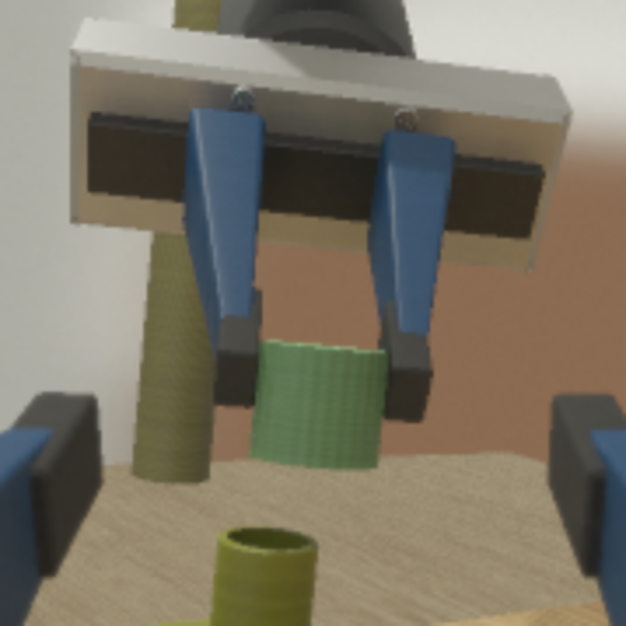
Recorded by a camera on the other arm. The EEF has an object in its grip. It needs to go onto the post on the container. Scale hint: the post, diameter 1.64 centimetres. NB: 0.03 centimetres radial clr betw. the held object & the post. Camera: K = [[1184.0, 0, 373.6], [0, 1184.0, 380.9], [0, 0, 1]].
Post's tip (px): [268, 538]
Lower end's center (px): [313, 460]
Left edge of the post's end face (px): [217, 534]
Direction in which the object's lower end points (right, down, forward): [-0.10, 0.99, 0.04]
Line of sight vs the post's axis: 75.7°
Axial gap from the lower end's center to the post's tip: 12.8 mm
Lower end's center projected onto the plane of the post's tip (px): [306, 537]
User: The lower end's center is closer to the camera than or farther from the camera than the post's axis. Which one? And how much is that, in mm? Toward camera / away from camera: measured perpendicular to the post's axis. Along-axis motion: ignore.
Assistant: Hard to tell from this view: probably between 2.0 mm farther and 12.0 mm farther. A closer look or another angle would help.
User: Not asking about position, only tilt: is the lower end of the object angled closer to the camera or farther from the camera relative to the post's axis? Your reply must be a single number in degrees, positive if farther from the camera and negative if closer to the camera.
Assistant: -3.9
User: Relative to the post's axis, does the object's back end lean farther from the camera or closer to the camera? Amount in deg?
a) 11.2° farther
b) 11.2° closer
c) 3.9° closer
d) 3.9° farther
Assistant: d
